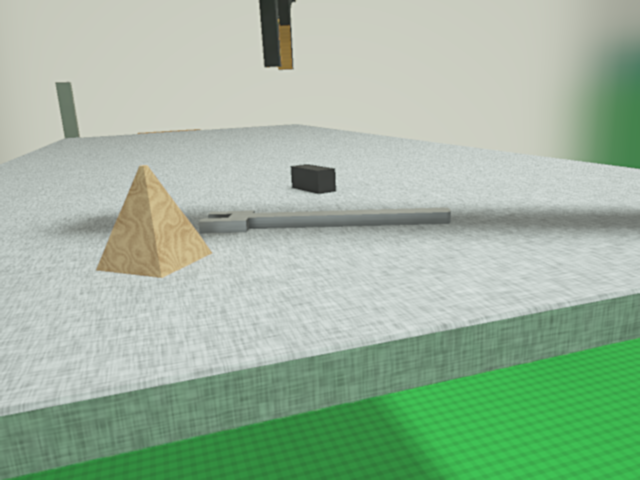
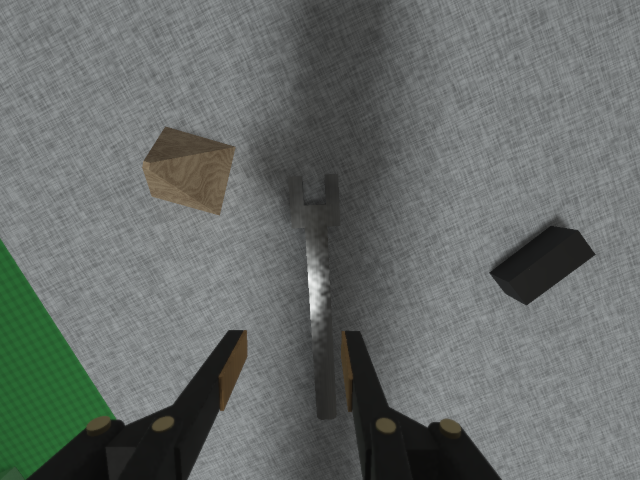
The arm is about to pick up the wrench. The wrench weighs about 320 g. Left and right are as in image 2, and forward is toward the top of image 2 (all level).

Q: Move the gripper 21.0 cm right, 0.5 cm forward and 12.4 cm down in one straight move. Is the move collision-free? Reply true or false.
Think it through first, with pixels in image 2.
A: Path of the gripper's tip: (294, 343) to (565, 262)
Height above the table: 12.6 cm to 0.2 cm
After 19.6 cm, a finger hits the box at (564, 264).
Answer: false
